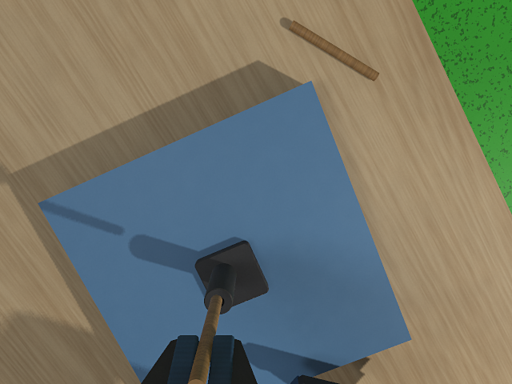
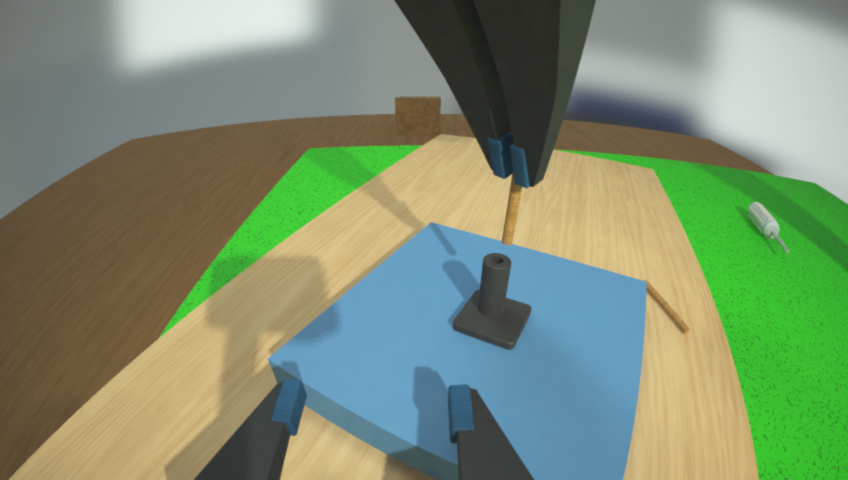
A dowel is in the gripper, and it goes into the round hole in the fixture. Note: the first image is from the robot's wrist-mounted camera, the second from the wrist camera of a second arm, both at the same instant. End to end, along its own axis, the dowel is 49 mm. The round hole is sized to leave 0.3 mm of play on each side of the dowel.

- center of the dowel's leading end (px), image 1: [216, 300]
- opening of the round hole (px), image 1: [218, 301]
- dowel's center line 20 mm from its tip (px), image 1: [210, 327]
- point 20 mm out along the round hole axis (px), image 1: [212, 330]
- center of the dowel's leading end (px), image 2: [506, 242]
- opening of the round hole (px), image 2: [497, 260]
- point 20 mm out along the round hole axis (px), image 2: [502, 217]
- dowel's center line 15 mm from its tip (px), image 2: [512, 209]
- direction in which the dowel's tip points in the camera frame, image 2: [-0.05, 0.88, 0.48]
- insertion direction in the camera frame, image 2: [0.00, 0.86, 0.50]
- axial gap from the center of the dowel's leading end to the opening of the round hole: 7.0 mm
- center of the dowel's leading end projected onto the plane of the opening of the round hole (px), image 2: [504, 256]
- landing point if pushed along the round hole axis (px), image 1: [218, 291]
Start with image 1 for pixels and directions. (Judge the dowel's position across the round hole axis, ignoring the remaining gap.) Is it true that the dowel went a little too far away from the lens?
No
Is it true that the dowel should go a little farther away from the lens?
Yes
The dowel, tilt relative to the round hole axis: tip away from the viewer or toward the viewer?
away
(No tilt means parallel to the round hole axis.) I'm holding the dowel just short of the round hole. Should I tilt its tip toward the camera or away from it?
Toward the camera.
